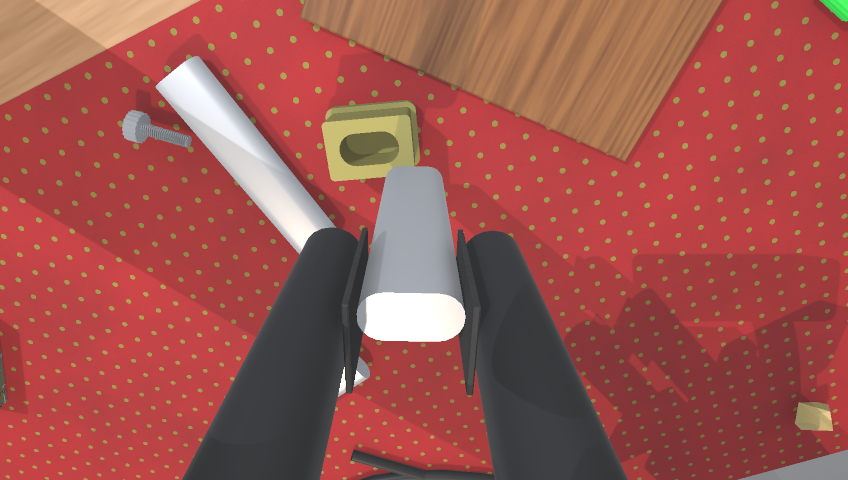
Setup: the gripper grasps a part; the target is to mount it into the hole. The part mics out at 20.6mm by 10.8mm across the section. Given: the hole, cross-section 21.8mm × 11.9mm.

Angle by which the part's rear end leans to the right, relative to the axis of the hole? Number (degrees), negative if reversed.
0

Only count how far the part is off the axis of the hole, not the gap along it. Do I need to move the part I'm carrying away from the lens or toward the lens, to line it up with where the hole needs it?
I need to move it toward the lens.

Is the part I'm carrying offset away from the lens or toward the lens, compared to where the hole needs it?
It's offset away from the lens.

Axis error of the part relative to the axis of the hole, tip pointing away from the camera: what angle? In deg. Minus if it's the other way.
0

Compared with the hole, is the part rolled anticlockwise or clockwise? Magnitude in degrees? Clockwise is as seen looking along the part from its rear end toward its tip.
clockwise, 6°

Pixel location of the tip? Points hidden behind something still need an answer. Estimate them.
(414, 180)

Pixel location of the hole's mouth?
(369, 149)

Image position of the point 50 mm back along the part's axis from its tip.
(412, 236)

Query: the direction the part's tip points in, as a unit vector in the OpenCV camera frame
[0.00, -0.41, 0.91]

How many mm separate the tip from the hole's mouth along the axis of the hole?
Hard to tell from nearly end-on: roughly 2 to 20 mm. A side view would help.

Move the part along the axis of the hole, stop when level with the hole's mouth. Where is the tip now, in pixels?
(414, 175)
